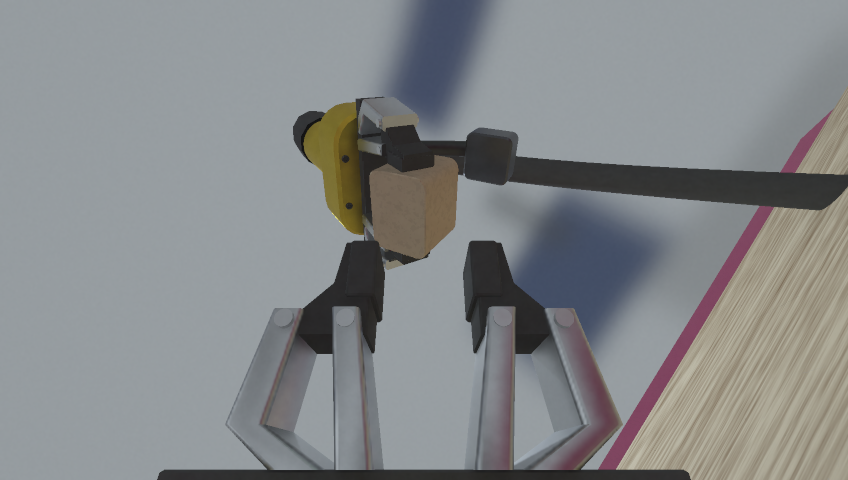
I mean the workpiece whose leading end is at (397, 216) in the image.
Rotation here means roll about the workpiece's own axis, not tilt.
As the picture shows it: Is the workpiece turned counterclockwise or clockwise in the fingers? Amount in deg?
Counterclockwise, 2°

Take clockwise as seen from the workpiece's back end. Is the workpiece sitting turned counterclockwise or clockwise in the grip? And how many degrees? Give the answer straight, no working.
Clockwise, 2°
